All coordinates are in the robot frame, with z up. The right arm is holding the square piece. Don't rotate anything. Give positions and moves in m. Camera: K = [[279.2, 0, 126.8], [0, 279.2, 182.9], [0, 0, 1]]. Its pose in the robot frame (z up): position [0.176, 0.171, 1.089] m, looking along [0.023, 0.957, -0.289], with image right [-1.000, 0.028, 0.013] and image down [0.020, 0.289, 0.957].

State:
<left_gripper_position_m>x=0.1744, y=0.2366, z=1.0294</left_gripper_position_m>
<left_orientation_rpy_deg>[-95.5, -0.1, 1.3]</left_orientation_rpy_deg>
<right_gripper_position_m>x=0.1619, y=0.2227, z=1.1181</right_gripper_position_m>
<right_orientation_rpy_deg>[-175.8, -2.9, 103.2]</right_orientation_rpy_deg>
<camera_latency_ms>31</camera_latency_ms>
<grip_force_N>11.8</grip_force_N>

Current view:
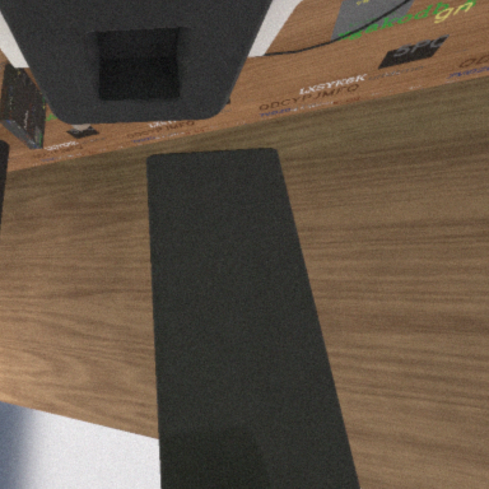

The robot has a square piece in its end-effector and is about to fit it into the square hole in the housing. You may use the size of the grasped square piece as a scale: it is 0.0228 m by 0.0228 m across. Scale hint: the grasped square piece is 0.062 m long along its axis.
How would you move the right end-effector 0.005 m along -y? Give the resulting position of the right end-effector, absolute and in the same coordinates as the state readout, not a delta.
x=0.1619, y=0.2177, z=1.1181
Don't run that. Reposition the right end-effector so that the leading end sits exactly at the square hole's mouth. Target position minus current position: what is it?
x=0.0124, y=0.0021, z=-0.0279
